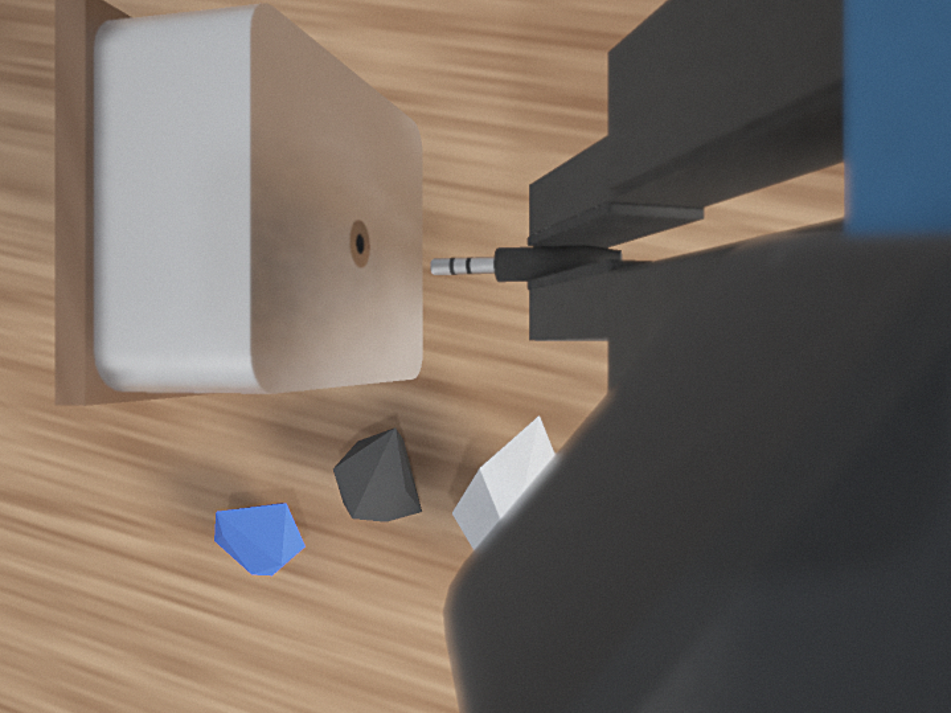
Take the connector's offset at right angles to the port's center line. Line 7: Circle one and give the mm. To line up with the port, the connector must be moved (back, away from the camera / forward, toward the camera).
Forward, toward the camera, 18.9 mm
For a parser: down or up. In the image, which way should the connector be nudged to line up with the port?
up
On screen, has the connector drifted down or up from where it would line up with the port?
Down
